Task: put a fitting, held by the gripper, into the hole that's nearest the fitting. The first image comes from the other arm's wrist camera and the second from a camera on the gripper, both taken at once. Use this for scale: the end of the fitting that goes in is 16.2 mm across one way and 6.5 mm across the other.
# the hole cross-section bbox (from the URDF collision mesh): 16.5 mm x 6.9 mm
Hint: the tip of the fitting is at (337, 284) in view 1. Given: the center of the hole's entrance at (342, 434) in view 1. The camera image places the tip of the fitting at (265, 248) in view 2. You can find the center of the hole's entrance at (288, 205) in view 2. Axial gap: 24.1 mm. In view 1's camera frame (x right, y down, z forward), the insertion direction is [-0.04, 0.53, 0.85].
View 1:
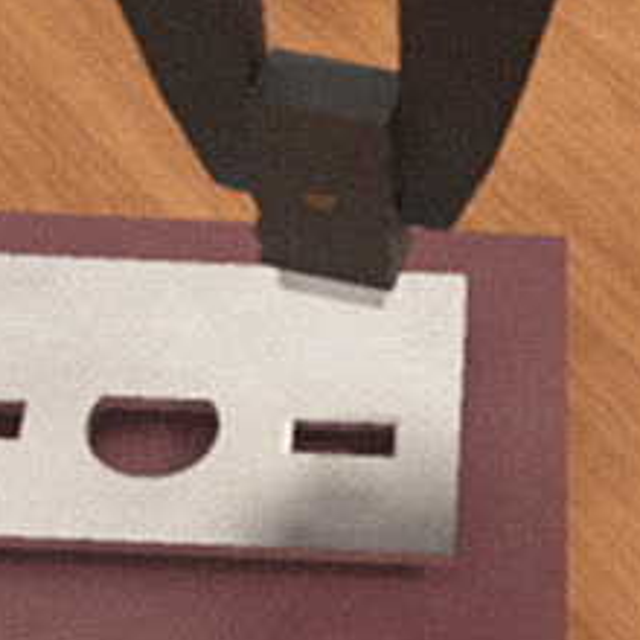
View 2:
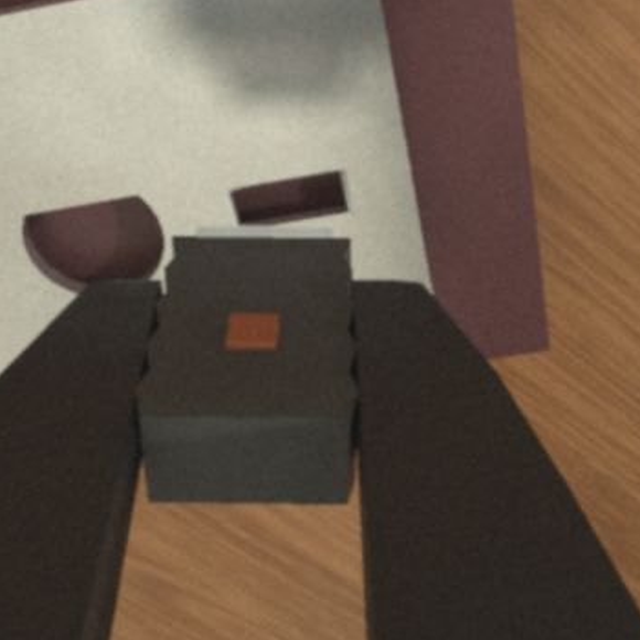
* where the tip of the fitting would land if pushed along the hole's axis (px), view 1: (343, 394)
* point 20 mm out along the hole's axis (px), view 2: (284, 283)
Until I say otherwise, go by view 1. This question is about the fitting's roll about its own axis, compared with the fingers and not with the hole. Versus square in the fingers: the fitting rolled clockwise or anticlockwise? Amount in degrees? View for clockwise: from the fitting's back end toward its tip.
clockwise, 1°
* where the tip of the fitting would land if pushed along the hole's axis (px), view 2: (273, 156)
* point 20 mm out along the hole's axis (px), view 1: (338, 345)
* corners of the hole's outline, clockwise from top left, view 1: (292, 415), (396, 419), (394, 453), (288, 448)
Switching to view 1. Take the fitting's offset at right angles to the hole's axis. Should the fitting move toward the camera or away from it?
toward
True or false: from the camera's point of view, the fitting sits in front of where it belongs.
False
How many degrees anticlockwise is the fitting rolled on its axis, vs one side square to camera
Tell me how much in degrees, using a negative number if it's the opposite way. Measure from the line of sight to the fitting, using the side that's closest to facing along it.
-18
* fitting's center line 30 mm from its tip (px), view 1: (329, 121)
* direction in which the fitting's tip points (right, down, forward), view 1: [-0.04, 0.53, 0.85]
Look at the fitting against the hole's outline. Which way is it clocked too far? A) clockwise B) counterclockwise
A
